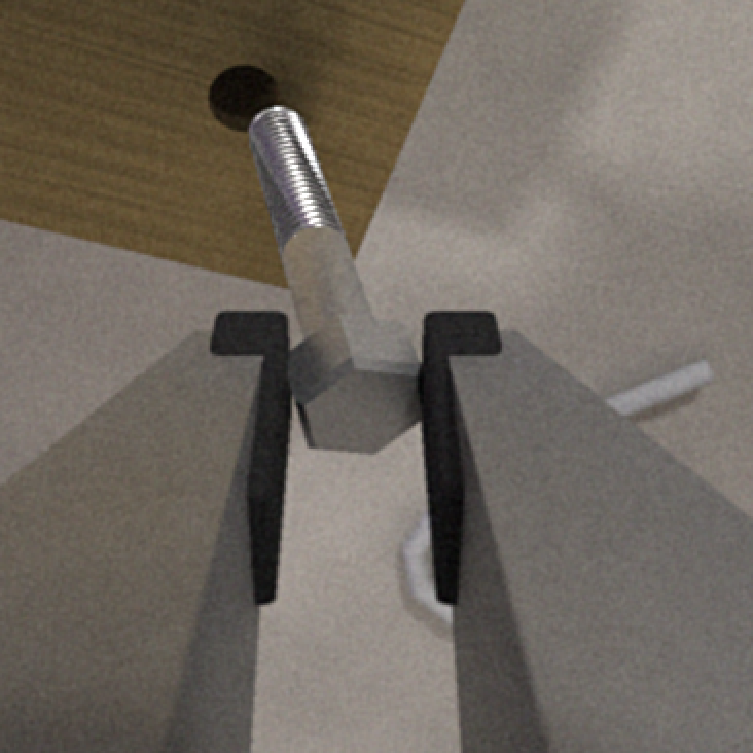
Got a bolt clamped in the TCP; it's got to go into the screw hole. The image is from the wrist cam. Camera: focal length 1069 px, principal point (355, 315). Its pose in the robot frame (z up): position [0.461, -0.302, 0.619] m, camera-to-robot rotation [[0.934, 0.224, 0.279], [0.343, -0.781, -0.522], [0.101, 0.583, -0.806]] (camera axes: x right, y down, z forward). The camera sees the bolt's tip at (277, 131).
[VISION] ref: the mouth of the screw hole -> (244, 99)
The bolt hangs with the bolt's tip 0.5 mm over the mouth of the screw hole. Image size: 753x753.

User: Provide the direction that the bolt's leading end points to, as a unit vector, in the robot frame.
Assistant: [-0.14, 0.04, -0.99]

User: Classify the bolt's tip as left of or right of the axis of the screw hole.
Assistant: Right

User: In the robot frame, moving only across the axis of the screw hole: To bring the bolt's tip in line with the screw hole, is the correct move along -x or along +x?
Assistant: -x

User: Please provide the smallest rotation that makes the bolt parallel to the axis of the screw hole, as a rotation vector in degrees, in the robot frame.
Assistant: [-2, -8, 0]

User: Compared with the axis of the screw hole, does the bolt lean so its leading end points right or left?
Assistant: Left

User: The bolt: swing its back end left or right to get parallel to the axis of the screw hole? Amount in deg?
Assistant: Left, 7°

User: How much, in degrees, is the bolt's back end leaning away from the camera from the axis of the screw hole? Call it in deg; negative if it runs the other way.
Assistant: +5

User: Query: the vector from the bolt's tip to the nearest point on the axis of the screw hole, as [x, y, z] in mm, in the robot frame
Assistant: [-4.0, 2.2, 0.0]

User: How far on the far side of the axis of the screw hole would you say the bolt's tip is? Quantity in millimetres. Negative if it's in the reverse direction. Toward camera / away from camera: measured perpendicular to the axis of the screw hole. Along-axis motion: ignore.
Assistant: +3.4

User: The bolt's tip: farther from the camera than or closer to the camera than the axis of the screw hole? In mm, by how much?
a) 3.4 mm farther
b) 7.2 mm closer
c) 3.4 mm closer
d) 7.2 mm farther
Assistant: a
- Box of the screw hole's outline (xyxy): [208, 64, 281, 132]
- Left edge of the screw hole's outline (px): (208, 101)
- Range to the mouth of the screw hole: 10.7 cm
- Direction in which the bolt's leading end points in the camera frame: [-0.22, -0.64, 0.74]
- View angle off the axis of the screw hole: 24°
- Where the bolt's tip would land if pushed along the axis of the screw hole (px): (276, 129)
